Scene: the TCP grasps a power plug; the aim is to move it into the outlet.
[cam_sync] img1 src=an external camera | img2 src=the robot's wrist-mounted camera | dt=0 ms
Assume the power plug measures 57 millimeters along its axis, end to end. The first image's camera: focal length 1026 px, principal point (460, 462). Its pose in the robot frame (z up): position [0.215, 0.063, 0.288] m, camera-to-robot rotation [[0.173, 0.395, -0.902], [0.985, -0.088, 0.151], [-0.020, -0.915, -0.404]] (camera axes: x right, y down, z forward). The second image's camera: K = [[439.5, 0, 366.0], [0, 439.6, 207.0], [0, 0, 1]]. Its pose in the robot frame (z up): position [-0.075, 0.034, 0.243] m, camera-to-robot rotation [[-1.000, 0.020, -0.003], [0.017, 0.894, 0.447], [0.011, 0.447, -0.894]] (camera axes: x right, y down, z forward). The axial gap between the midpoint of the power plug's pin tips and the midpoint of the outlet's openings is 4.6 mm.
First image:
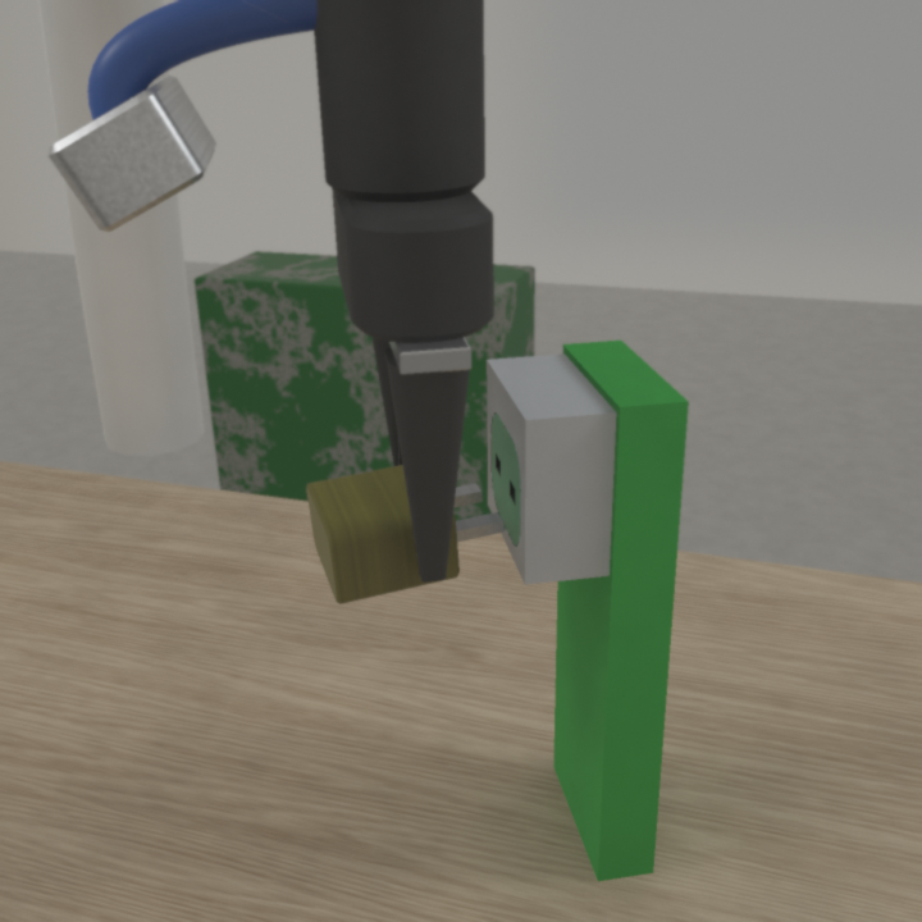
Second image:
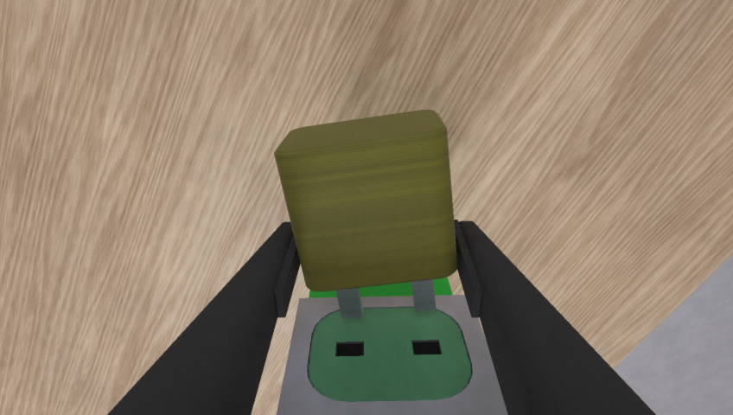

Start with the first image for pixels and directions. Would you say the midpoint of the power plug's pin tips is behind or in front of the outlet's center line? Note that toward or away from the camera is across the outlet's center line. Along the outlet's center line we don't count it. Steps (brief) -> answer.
The first image: tip at (490, 506), outlet at (505, 478)
The second image: tip at (388, 311), outlet at (388, 347)
Let g be the gap along the axis, d the offset away from the first image's camera, and s the offset downward in the first image
s ≈ 8.8 mm
In the first image it looks 5.5 mm out along the axis: 0.98 g + 0.19 d = 5.5
In the second image it looks 0.1 mm across the axis (right is positive): 0.87 d - 0.49 s = 0.1
Solving: g = 4.6 mm, d = 5.1 mm
Answer: behind

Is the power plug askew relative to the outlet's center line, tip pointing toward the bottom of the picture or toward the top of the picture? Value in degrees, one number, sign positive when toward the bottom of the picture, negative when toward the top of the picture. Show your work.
Tip at (490, 506)
50 mm back along its center line: (341, 538)
If it were straight, that would be at (338, 521)
The difference has a component of 16.9 px toward the bottom of the picture
At about 3.14 px/mm, that's 16.9 / 3.14 = 5.4 mm
Its rear end leans asin(5.4 / 50) = 6° that way, so its tip points toward the top of the picture
Answer: -6

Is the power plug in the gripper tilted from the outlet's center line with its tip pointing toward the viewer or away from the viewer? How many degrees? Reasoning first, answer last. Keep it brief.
If it were straight, the power plug would be seen about 80° from end-on
It's seen about 75° from end-on
Its rear end leans 80 - 75 = 5° toward the viewer, so its tip points away from the viewer
Answer: away, 5°
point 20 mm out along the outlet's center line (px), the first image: (444, 483)
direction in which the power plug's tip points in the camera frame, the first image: [0.95, -0.19, 0.24]
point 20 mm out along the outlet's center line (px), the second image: (388, 291)
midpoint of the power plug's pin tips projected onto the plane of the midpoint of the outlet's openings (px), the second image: (388, 323)
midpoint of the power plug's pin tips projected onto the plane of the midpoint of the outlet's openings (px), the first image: (504, 505)

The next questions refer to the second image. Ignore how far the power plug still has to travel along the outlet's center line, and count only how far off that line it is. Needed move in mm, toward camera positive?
10.2 mm

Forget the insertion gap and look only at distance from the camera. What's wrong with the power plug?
Too far from the camera.

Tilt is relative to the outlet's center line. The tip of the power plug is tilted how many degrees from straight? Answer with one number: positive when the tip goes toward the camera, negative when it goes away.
+3°

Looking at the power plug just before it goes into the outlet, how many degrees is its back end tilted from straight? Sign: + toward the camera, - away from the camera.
-3°
